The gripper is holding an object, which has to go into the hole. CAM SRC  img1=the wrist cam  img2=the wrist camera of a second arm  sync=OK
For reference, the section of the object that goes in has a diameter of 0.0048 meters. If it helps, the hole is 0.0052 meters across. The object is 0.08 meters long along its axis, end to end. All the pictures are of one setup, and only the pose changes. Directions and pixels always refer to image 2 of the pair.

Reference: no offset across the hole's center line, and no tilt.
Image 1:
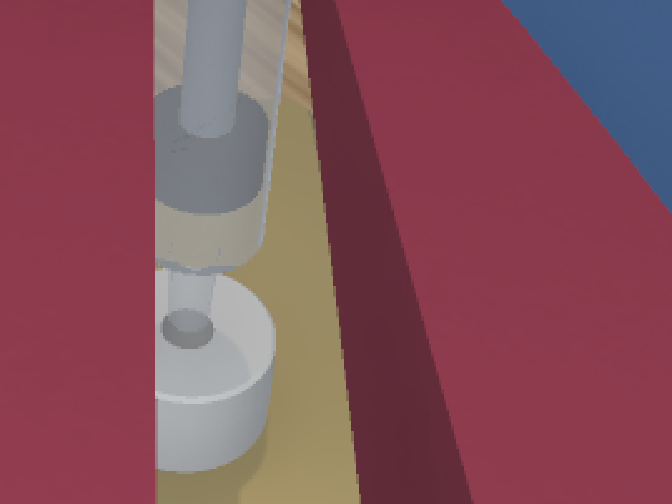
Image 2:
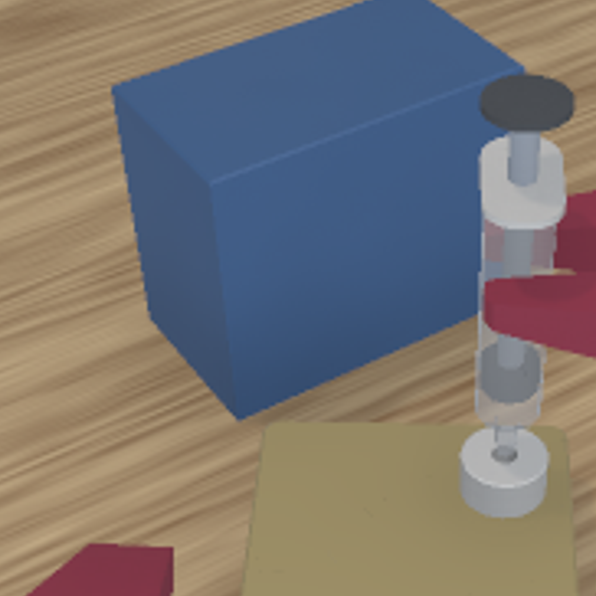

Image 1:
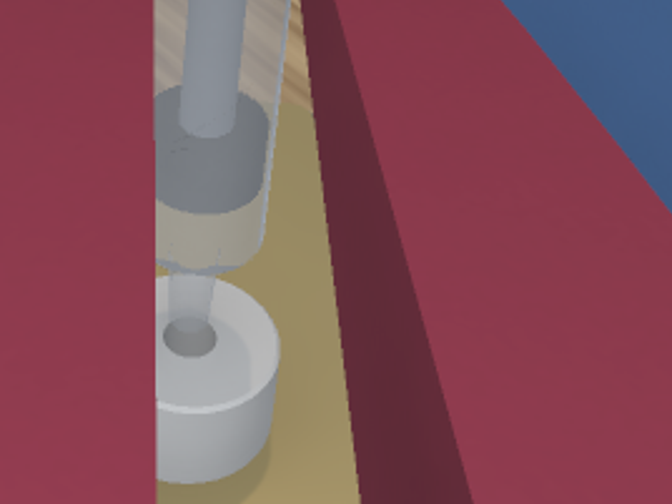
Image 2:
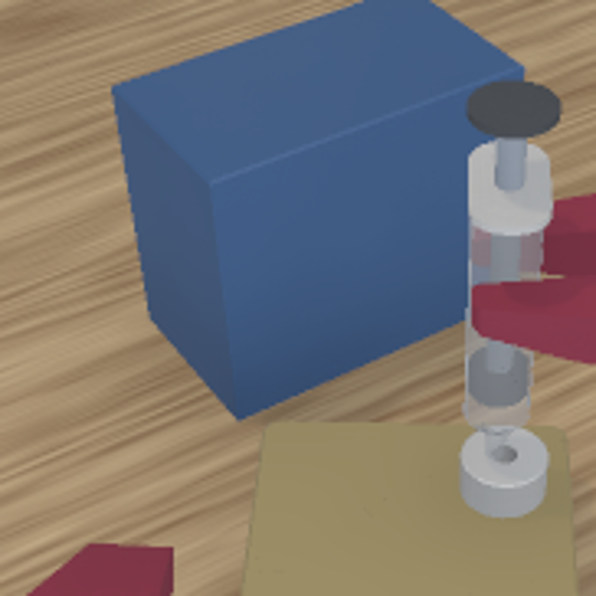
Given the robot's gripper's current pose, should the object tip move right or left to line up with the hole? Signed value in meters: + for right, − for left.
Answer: 0.002
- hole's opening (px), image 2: (504, 454)

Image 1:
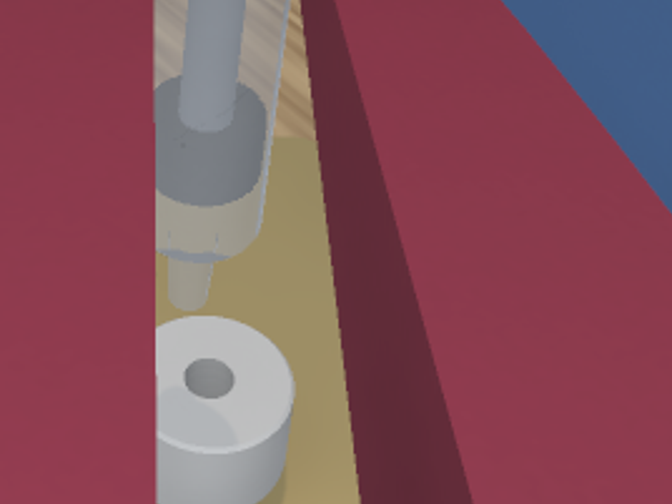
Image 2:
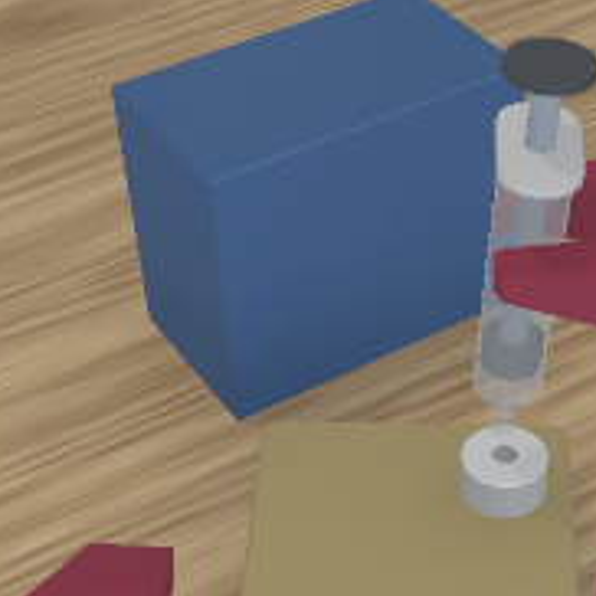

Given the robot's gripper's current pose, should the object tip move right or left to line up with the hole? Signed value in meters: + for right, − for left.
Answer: 0.001
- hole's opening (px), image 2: (504, 454)

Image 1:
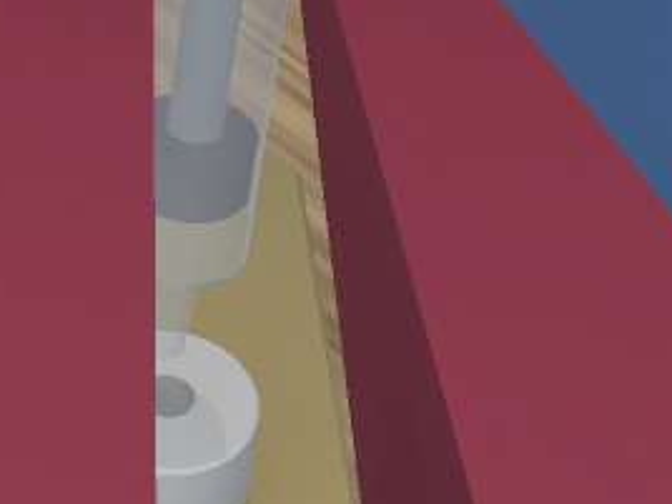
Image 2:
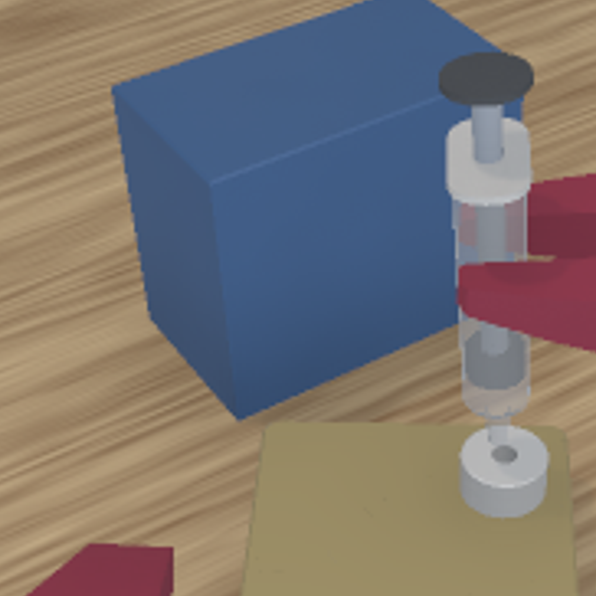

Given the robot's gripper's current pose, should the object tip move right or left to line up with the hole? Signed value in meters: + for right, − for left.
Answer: 0.001
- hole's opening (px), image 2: (504, 454)

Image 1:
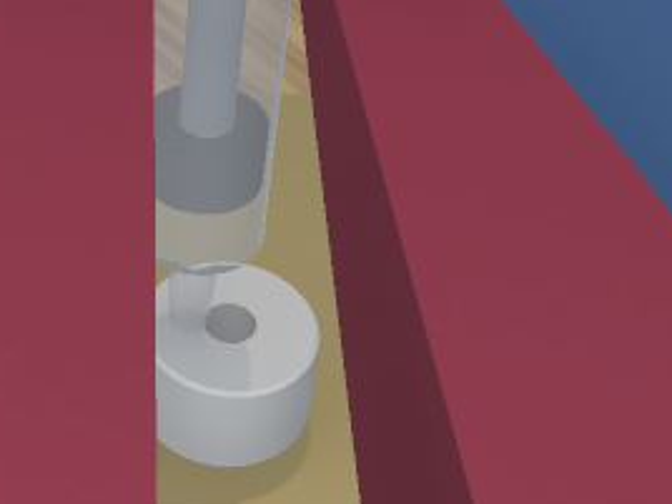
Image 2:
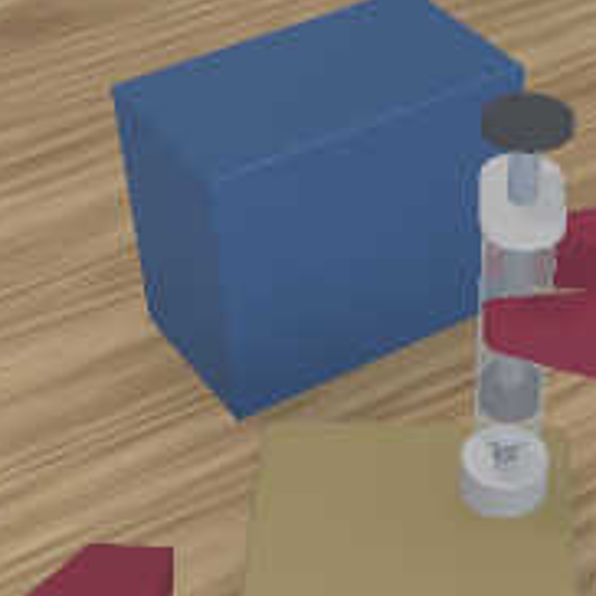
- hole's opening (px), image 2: (504, 454)
